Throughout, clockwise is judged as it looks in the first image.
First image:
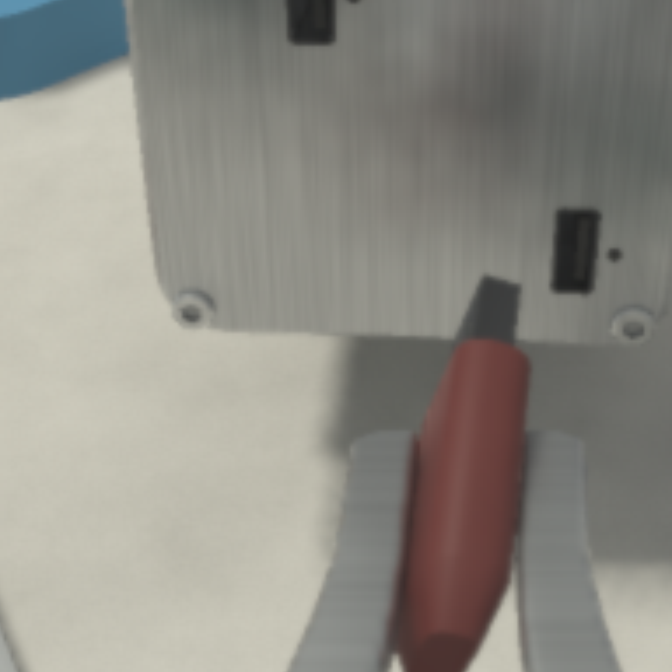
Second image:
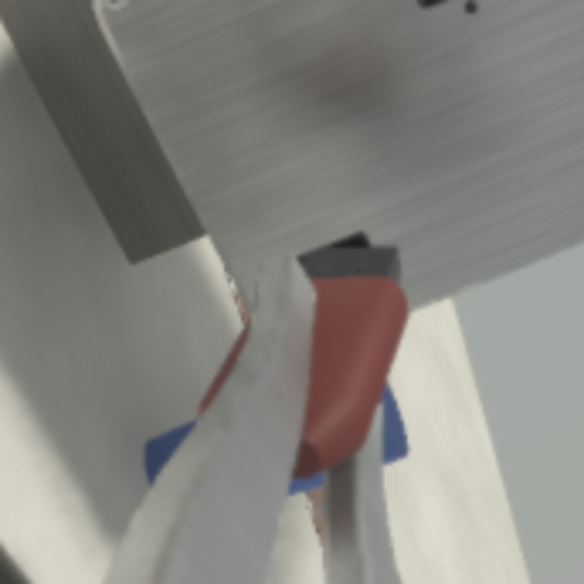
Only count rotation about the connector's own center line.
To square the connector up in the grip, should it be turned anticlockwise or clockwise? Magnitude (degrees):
19° anticlockwise
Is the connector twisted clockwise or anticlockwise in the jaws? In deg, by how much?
19° clockwise
